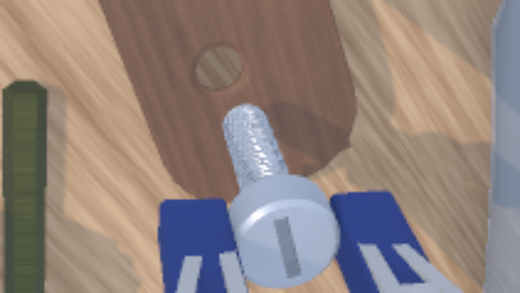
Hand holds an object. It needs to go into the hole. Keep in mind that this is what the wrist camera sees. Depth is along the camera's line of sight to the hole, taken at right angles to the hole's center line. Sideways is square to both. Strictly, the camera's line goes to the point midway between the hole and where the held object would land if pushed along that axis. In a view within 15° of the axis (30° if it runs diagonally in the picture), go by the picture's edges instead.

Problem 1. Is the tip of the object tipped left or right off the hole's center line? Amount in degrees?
3 degrees right

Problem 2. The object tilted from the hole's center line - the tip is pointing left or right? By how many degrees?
3 degrees right

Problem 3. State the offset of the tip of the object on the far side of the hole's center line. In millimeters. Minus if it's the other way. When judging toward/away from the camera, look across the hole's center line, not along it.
5.5

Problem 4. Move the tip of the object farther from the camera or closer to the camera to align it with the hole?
closer
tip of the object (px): [244, 123]
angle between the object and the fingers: 0 degrees
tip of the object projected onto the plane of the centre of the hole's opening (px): [230, 95]
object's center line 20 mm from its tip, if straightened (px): [272, 181]
